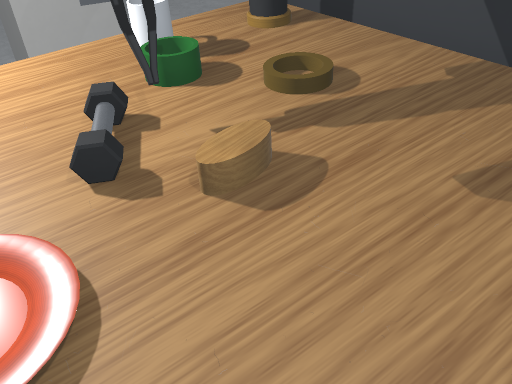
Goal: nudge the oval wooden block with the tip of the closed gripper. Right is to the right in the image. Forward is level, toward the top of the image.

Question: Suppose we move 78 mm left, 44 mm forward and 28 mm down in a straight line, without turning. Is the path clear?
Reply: No.
